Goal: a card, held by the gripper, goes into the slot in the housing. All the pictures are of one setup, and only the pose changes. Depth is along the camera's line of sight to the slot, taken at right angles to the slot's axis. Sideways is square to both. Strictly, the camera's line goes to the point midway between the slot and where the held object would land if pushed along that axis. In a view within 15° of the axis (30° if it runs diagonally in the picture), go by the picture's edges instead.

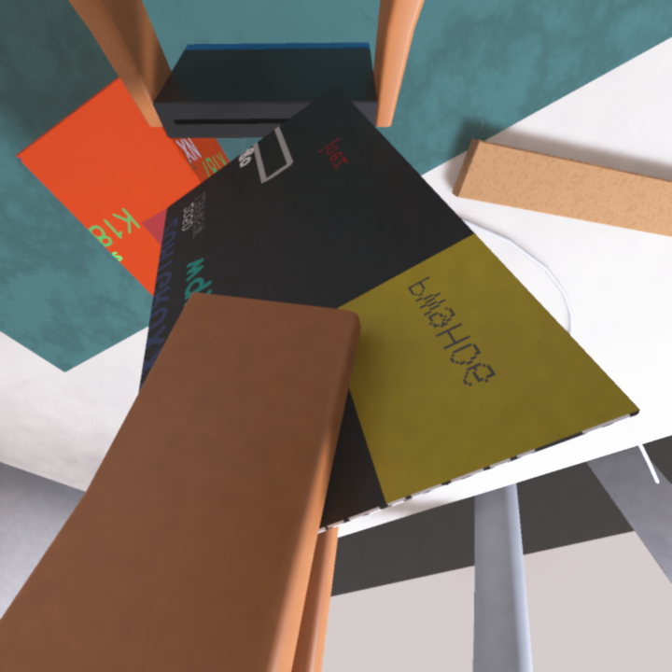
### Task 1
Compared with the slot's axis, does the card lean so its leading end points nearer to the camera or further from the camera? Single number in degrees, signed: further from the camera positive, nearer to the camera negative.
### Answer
14.3
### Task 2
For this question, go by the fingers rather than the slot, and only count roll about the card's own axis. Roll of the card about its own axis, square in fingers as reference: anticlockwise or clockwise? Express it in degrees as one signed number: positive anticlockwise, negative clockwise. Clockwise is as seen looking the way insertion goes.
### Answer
13.2
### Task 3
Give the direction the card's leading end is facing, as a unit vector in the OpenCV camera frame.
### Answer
[-0.25, -0.76, 0.60]

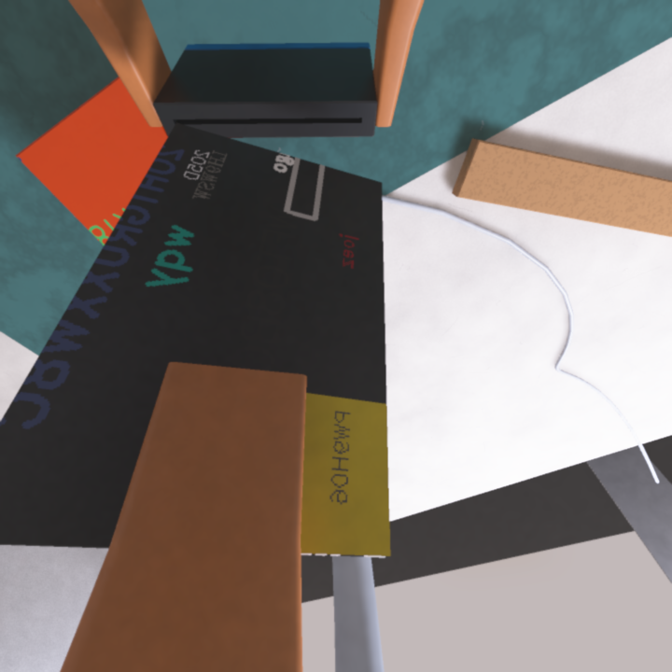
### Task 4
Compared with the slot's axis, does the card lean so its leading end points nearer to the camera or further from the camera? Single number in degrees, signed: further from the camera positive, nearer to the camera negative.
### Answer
-1.2
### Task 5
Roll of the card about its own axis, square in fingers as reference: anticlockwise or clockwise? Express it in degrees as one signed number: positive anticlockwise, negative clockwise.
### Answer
0.0
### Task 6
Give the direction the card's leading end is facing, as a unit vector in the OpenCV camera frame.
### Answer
[0.06, -0.87, 0.48]

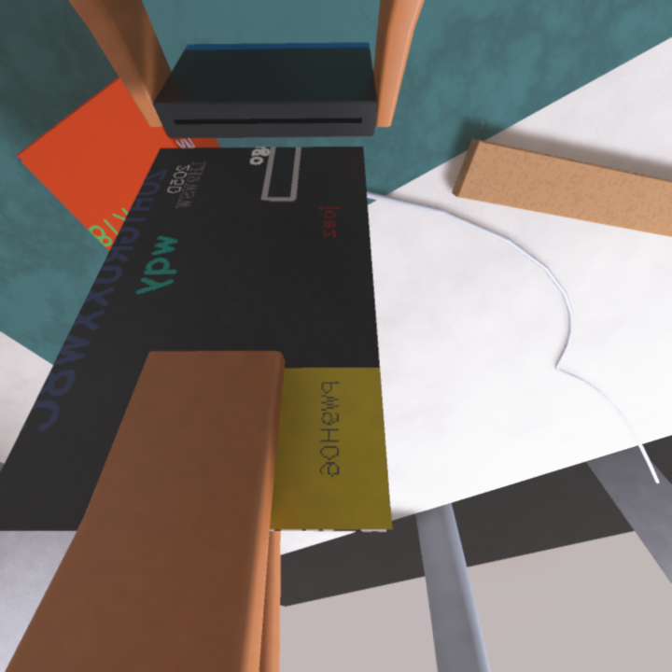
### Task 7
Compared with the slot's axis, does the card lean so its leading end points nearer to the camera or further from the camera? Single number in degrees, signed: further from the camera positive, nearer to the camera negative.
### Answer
0.0
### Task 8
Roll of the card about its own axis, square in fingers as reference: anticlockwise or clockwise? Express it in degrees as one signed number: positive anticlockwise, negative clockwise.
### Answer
0.0
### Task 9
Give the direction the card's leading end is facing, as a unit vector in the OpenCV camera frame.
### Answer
[0.00, -0.87, 0.49]

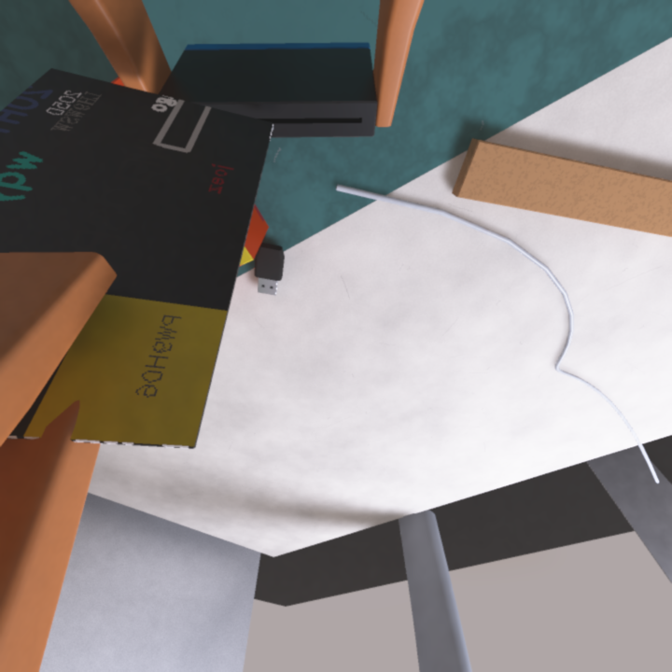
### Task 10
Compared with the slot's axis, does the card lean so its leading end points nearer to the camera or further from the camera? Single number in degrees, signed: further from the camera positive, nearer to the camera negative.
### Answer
0.1
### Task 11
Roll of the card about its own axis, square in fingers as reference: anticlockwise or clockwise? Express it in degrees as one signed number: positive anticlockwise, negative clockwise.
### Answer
-13.0
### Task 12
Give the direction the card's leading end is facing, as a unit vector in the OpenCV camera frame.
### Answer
[0.02, -0.86, 0.50]

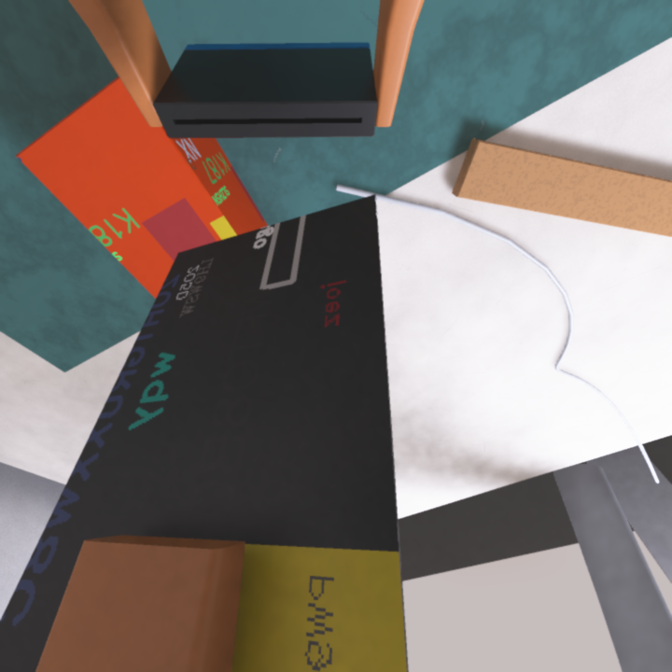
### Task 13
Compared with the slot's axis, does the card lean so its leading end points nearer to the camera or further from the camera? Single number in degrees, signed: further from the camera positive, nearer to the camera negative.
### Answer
4.0
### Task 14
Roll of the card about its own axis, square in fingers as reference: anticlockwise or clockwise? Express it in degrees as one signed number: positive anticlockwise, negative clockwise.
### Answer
-3.3
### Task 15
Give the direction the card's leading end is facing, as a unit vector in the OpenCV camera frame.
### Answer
[0.04, -0.83, 0.56]

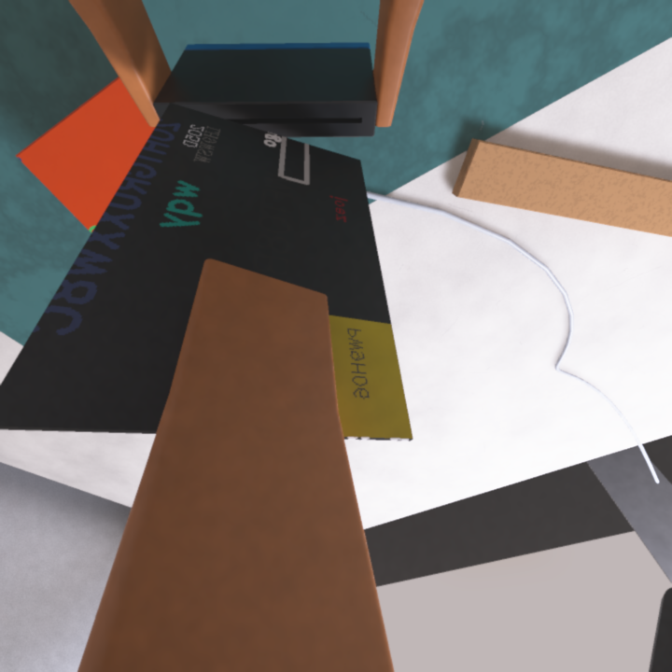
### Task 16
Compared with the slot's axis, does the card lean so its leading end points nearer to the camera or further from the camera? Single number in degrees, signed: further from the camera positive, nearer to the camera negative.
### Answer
5.1
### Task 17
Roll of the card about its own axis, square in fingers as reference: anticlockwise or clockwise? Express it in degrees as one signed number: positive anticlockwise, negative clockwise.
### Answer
11.1
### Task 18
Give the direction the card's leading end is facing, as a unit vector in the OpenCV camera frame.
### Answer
[-0.05, -0.83, 0.55]

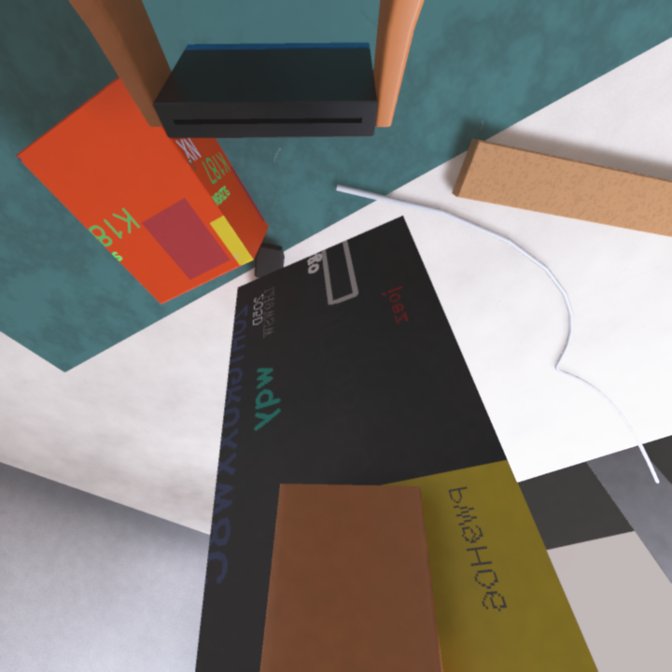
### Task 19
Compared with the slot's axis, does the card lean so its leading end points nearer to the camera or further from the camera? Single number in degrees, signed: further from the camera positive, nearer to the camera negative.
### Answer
8.4
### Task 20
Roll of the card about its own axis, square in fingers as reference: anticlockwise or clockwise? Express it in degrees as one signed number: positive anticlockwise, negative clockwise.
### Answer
22.2
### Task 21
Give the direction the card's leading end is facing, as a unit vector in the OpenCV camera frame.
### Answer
[-0.11, -0.80, 0.59]

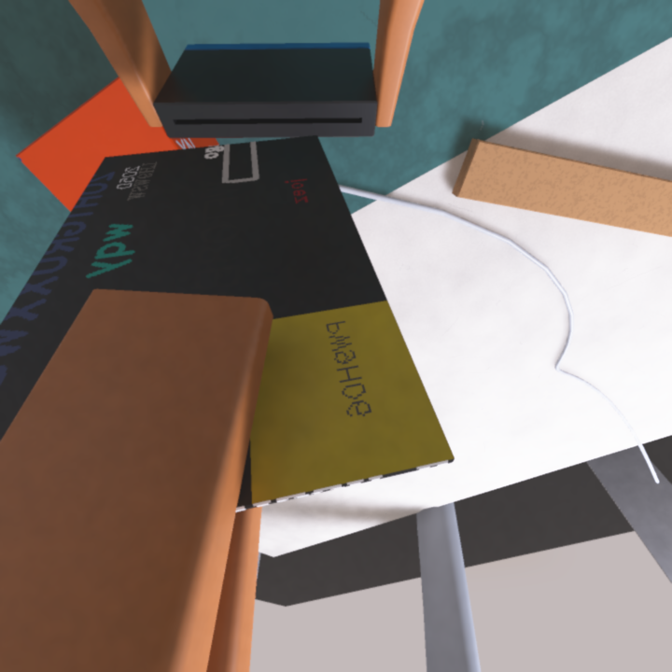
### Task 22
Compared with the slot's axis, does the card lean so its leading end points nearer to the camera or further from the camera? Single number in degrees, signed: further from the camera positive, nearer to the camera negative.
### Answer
13.2
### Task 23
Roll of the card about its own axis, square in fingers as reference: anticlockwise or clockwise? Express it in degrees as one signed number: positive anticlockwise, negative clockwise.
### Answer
-1.6
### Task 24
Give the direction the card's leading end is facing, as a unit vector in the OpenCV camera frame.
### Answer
[-0.20, -0.77, 0.60]
